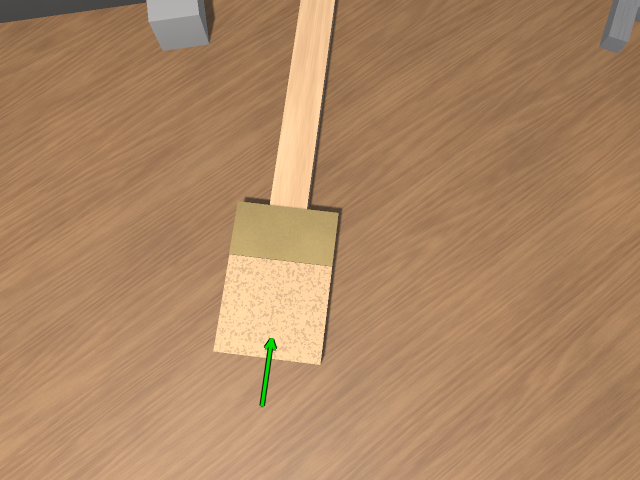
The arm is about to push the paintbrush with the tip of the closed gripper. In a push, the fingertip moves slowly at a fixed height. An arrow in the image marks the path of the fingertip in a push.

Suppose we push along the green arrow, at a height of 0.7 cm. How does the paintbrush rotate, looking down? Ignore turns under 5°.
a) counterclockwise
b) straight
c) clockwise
b
